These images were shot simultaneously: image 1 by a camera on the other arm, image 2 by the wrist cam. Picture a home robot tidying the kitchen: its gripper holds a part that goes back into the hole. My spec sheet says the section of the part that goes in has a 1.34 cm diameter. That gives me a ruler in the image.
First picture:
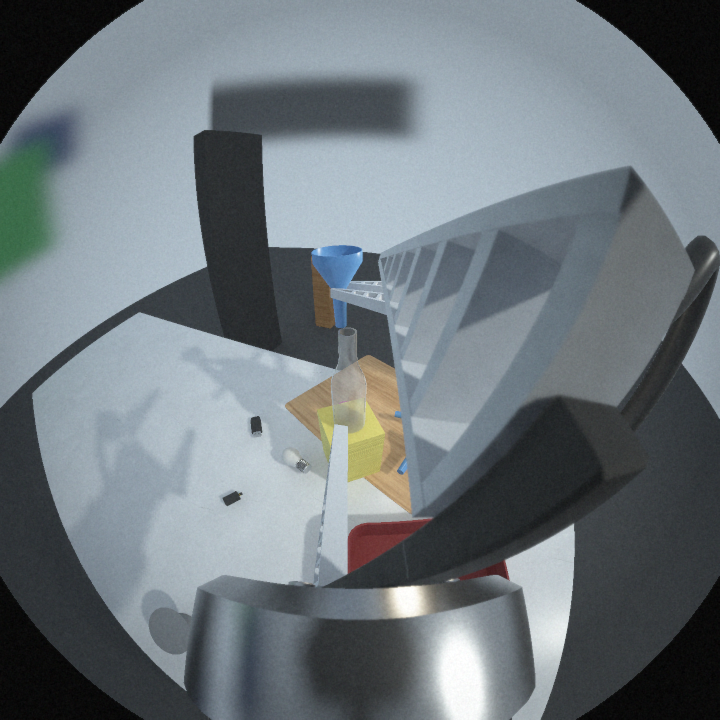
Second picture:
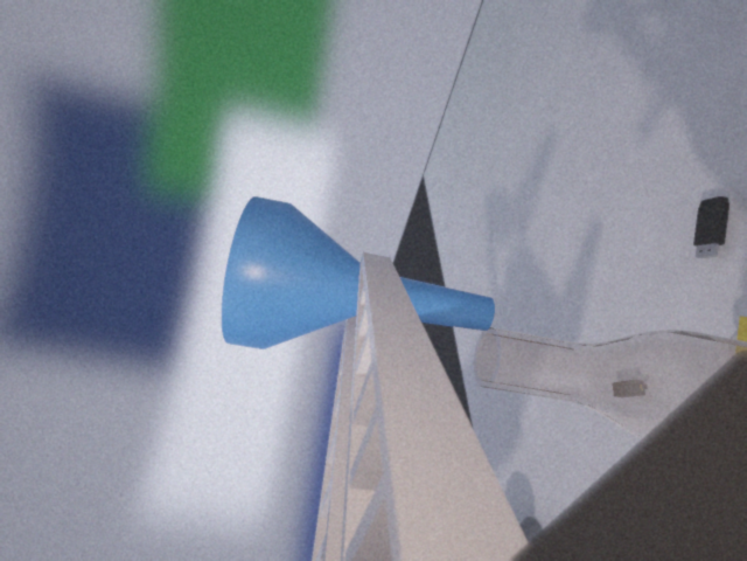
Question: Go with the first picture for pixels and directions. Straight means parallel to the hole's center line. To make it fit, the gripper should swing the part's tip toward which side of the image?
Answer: Left

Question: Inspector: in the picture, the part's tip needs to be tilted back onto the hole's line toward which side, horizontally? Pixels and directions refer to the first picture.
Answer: Left

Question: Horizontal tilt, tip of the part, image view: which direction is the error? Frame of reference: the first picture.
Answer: Right

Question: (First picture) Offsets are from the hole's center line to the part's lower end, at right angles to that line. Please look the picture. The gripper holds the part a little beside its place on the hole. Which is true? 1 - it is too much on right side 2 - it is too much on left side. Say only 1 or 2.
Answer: 2

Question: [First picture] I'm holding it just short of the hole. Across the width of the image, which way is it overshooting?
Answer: To the left.

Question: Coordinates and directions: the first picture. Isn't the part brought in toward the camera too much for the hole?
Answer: No
